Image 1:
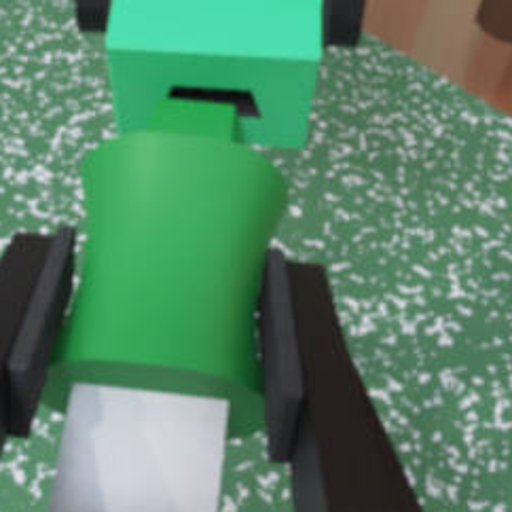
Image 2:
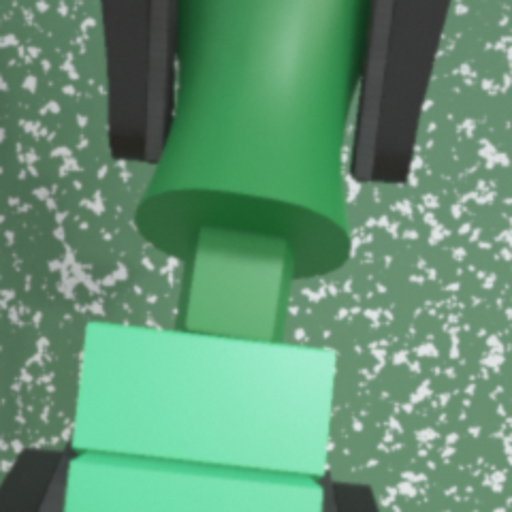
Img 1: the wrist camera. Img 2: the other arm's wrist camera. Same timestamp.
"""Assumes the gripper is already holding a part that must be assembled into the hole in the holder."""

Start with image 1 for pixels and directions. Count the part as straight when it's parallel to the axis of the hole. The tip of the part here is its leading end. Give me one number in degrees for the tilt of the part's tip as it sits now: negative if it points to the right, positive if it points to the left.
-2°

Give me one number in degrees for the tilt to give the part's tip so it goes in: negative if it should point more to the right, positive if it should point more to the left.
+2°

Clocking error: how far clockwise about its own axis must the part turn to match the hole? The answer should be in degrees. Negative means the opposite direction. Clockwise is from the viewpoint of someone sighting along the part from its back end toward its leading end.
-1
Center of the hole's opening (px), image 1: [211, 101]
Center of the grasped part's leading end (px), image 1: [196, 113]
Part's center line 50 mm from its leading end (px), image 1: [143, 459]
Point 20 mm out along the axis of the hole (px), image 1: [200, 219]
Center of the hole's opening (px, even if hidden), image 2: [210, 358]
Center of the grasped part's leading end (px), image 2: [227, 342]
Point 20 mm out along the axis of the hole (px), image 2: [226, 204]
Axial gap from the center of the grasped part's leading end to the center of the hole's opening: 2.3 mm
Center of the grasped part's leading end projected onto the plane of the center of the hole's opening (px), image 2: [225, 360]
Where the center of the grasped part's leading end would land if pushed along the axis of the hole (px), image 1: [197, 100]
